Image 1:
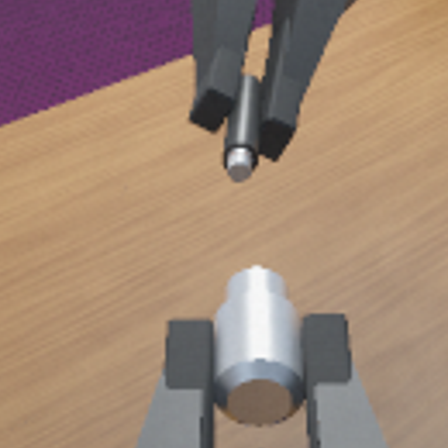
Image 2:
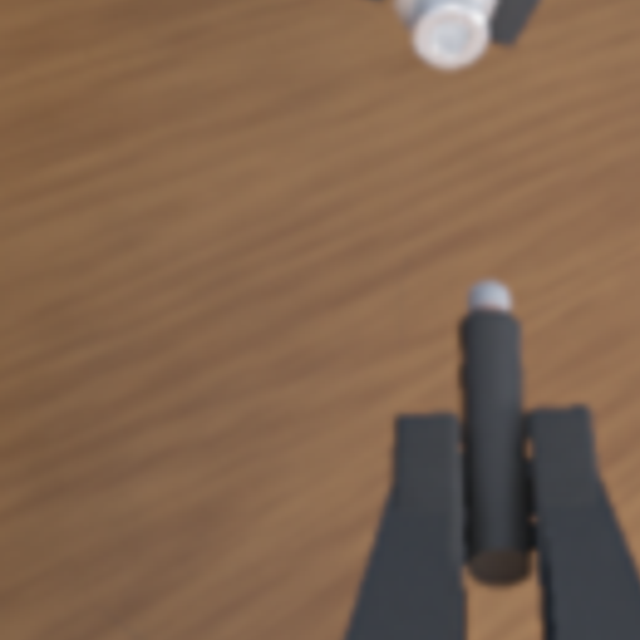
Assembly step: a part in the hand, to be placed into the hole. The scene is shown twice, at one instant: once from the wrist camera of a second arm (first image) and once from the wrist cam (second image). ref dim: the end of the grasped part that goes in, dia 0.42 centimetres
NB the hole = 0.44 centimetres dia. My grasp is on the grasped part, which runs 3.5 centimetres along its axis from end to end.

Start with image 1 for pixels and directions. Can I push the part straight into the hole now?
Not yet. Tilt the part's back end 3° to the left and 4° toward the viewer, pivoting on its leading end. Move the part 2.5 mm to the right and 4.5 mm toward the viewer. Then slide it straight in.
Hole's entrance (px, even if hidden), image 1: (256, 290)
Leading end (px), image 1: (239, 172)
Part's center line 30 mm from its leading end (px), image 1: (246, 98)
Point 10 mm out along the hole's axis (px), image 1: (255, 250)
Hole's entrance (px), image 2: (450, 38)
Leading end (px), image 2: (487, 295)
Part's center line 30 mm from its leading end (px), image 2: (498, 524)
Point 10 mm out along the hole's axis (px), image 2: (457, 88)
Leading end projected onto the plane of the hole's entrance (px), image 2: (454, 74)
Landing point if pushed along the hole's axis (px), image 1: (239, 315)
